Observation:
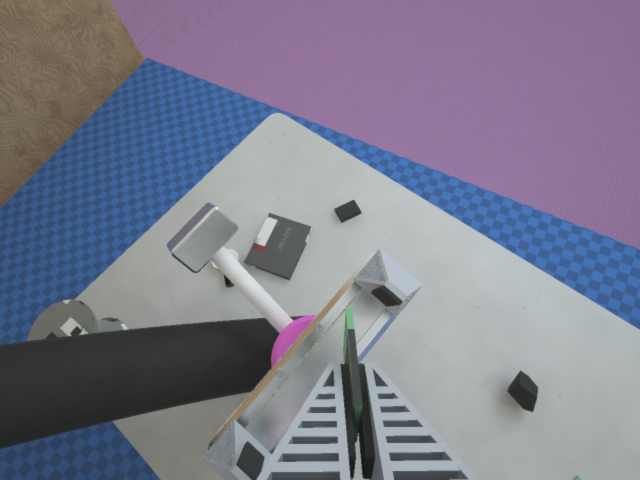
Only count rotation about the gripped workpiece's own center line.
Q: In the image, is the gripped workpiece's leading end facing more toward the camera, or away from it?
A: away
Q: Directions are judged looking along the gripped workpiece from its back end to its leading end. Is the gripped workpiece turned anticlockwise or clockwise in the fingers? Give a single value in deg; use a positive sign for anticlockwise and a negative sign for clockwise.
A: 0
